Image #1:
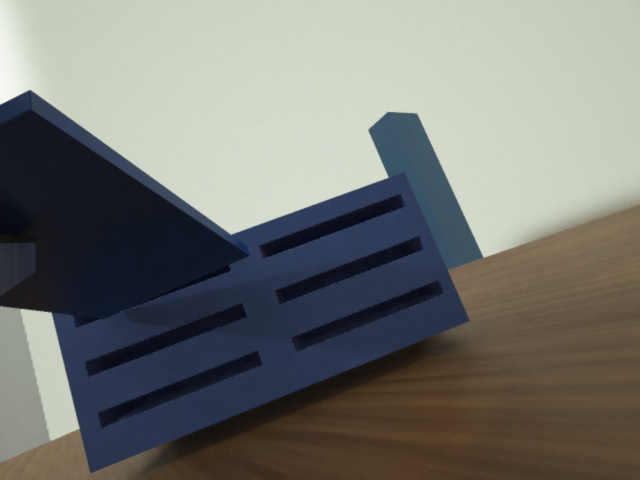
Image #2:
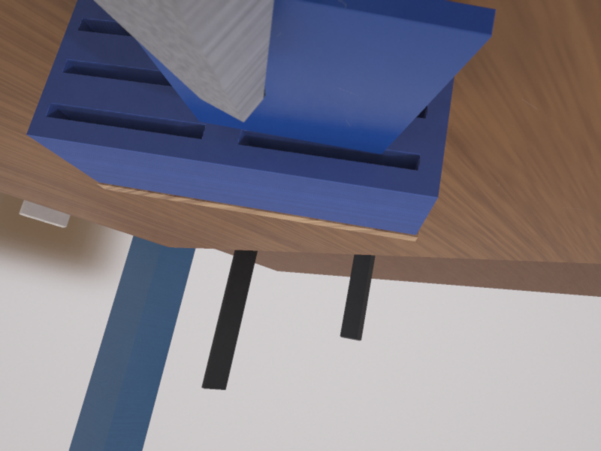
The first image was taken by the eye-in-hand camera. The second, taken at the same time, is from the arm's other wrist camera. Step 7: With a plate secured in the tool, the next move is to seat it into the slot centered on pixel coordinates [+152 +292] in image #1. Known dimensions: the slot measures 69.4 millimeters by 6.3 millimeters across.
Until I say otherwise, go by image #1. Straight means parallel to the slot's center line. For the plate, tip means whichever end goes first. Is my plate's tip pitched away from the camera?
No.
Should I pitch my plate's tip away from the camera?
Yes.
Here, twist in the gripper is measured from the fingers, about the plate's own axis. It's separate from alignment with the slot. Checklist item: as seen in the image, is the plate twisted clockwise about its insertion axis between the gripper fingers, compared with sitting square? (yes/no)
No
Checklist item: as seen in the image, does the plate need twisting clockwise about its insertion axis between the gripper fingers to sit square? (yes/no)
Yes
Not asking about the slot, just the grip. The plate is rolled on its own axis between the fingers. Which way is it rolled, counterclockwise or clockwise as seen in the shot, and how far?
Counterclockwise, 24°
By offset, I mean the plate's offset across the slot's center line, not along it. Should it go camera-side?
No.
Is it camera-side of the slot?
Yes.
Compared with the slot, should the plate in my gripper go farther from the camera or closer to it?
It should go farther from the camera.
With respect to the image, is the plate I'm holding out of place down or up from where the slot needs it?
up
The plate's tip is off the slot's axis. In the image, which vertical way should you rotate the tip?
Up
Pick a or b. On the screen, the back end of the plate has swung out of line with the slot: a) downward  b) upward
b
